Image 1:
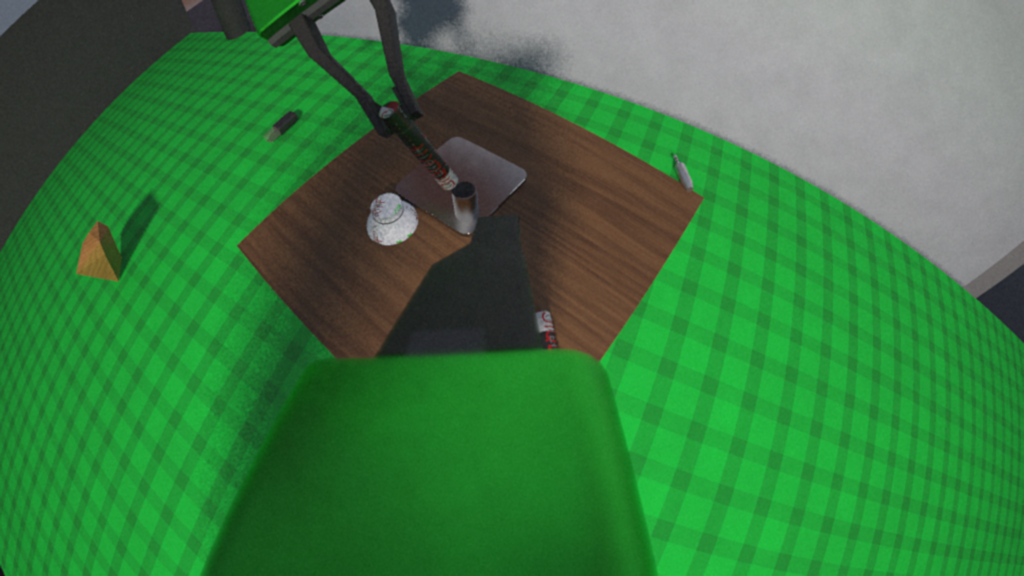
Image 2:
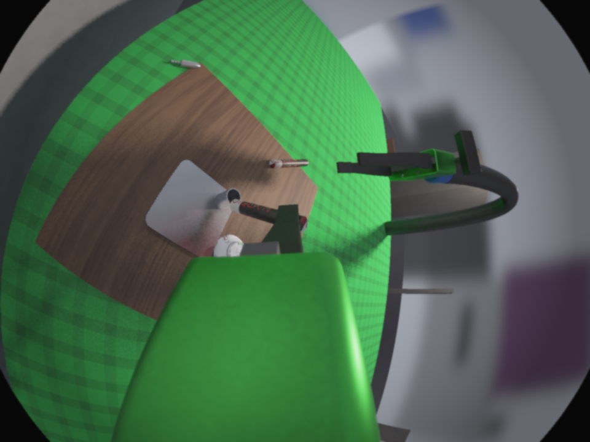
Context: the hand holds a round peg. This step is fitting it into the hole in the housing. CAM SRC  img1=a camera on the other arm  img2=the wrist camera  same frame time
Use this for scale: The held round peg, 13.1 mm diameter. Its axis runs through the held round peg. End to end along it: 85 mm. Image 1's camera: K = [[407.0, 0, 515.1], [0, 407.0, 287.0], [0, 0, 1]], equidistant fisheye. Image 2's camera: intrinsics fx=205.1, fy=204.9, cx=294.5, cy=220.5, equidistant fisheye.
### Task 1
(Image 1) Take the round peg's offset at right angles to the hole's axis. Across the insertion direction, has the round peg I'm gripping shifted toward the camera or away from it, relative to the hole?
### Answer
It has shifted away from the camera.

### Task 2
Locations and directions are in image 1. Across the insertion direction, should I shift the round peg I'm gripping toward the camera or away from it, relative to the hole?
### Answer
I should shift it toward the camera.

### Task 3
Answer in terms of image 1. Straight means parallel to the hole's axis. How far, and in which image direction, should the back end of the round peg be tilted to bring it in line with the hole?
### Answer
20° to the right

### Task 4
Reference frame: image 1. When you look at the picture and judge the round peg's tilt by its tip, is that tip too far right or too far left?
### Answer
The tip is too far right.

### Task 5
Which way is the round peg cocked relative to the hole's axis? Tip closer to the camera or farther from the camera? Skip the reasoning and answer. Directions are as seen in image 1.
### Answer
Farther

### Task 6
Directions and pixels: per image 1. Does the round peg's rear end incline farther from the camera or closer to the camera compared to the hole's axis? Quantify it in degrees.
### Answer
Closer, 4°

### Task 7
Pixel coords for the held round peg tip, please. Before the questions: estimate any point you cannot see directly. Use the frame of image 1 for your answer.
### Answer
(450, 183)

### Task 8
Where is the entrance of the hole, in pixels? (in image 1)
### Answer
(464, 189)

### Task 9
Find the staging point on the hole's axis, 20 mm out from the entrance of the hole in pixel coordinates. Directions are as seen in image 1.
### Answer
(462, 170)

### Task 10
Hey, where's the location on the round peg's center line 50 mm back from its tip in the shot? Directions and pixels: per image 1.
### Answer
(416, 142)

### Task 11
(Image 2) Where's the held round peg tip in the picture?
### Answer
(234, 205)

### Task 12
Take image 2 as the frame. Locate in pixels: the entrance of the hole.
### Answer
(233, 196)

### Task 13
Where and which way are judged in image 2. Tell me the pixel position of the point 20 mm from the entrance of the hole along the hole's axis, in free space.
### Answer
(244, 192)

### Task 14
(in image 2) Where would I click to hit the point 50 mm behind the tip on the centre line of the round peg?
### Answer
(270, 215)

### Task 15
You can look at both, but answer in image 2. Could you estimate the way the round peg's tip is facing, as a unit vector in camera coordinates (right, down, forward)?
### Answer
[-0.82, -0.22, 0.53]

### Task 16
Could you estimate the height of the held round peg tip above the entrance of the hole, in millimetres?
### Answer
3.7 mm

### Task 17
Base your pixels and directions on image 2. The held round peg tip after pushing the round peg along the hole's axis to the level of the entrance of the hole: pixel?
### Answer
(232, 205)

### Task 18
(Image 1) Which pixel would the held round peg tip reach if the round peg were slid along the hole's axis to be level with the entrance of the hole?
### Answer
(451, 186)

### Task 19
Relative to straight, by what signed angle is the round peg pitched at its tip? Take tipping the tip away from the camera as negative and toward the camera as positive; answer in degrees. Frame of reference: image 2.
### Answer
+2°

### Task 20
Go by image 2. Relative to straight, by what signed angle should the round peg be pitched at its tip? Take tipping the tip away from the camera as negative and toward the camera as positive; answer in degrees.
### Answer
-2°

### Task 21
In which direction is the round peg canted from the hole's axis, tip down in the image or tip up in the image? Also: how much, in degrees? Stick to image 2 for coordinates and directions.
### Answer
Up, 21°

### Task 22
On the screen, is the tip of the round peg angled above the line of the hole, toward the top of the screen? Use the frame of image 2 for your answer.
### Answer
Yes
